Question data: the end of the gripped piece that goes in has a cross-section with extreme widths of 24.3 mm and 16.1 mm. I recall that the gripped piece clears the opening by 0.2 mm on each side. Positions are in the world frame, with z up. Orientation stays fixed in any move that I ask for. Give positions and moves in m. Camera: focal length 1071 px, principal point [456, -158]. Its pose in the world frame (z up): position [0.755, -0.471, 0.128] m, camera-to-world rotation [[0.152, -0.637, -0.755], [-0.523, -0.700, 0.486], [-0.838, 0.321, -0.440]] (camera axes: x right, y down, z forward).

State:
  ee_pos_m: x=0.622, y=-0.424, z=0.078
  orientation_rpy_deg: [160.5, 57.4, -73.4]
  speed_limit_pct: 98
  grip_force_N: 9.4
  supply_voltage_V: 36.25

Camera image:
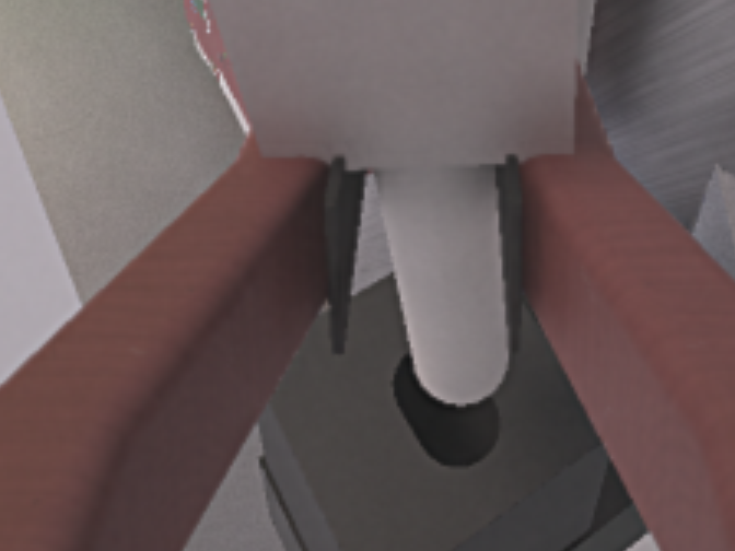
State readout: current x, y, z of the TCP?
x=0.622, y=-0.424, z=0.078
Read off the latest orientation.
[160.5, 57.4, -73.4]
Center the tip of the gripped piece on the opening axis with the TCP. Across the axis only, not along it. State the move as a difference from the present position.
x=-0.001, y=0.003, z=0.000
